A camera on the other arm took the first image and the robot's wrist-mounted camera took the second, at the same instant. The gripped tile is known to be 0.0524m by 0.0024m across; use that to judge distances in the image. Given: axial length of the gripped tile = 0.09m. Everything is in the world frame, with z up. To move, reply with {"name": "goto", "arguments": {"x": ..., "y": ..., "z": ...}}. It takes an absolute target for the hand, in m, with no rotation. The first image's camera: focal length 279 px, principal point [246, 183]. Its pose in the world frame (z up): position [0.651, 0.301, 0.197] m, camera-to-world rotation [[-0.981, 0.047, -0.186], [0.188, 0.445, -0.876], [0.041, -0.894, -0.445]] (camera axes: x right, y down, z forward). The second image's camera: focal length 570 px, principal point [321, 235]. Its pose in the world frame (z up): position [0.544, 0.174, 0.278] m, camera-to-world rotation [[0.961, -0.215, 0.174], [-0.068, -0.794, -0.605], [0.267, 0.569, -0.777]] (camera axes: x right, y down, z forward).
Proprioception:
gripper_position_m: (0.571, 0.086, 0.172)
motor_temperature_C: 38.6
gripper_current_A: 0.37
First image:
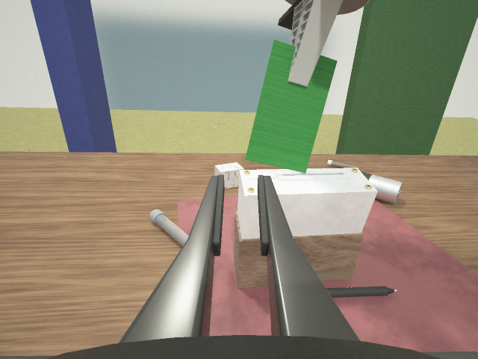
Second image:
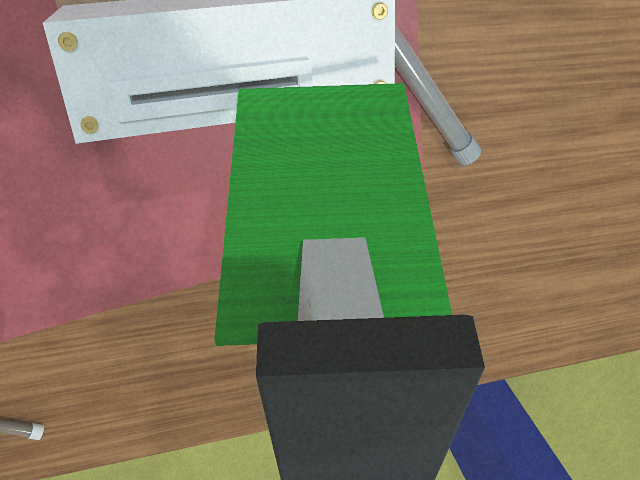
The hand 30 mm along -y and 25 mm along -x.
{"name": "goto", "arguments": {"x": 0.546, "y": 0.056, "z": 0.172}}
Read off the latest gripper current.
0.37 A
